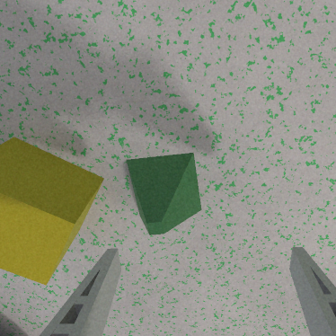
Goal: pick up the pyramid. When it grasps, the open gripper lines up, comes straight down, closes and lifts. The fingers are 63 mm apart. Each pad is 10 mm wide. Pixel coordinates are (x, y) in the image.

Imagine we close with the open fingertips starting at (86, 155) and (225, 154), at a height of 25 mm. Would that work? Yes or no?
No
